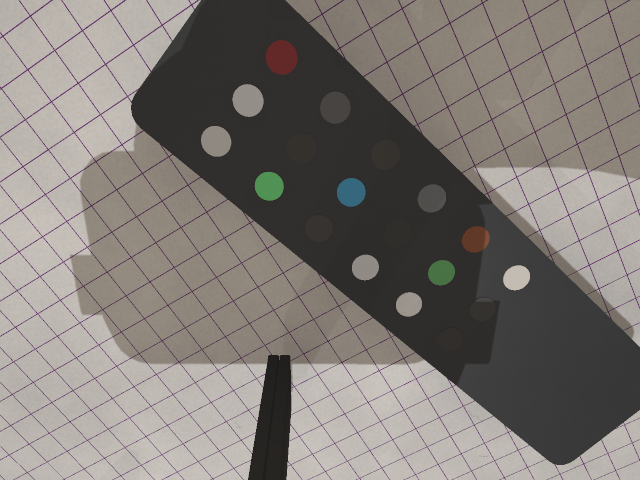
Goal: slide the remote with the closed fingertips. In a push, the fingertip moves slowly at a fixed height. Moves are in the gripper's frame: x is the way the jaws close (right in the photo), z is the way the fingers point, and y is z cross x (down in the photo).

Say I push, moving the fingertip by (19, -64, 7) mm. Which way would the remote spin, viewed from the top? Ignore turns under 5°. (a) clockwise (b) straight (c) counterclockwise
a

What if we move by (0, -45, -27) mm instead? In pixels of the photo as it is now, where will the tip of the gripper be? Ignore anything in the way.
(264, 307)
